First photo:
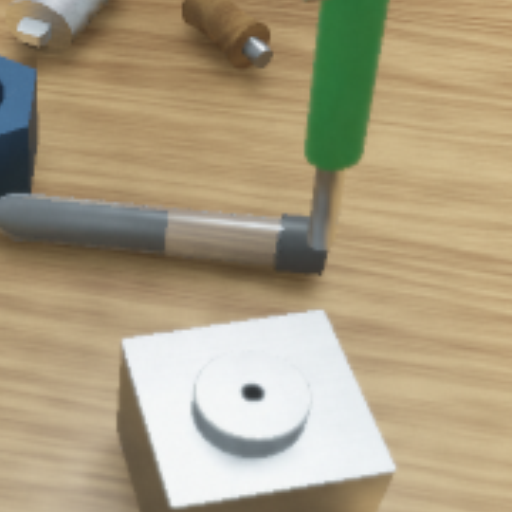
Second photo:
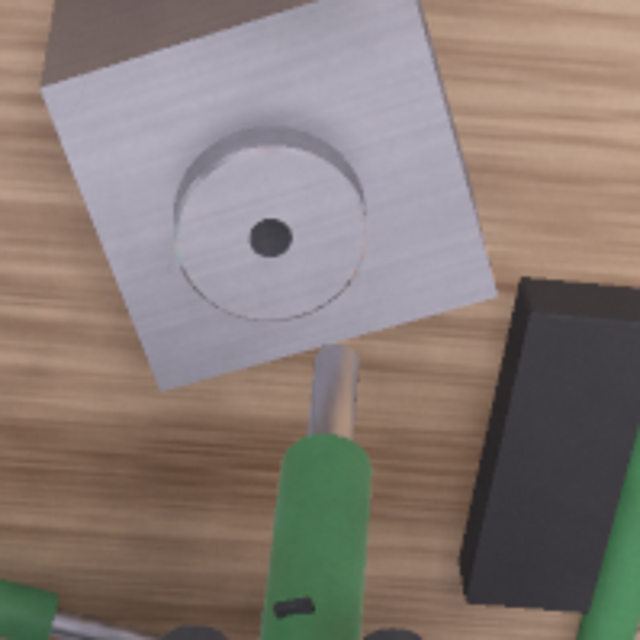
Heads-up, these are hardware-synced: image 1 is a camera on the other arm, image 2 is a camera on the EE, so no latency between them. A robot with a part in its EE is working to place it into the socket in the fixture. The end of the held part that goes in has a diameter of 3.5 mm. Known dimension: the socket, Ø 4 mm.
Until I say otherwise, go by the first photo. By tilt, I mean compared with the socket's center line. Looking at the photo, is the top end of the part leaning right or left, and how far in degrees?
Left, 5°
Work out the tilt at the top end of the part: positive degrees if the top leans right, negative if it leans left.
-5°
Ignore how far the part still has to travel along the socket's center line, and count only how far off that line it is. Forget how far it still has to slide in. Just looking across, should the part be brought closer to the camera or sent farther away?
closer
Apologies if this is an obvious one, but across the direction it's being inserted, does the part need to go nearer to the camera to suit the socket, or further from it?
nearer
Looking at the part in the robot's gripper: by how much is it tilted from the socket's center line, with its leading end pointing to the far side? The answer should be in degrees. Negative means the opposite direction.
5
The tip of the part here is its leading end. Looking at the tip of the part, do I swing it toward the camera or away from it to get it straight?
Toward
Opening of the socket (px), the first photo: (252, 392)
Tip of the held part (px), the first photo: (321, 240)
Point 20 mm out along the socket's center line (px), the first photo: (275, 294)
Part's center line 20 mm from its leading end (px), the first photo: (339, 109)
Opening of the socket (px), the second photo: (270, 238)
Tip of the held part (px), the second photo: (337, 361)
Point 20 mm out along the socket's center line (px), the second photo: (276, 349)
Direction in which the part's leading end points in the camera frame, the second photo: [0.10, -0.64, 0.76]
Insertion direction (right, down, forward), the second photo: [0.00, -0.59, 0.81]
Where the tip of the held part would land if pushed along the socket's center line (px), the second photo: (322, 208)
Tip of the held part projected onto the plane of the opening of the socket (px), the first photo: (284, 380)
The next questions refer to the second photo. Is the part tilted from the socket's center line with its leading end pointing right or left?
Right
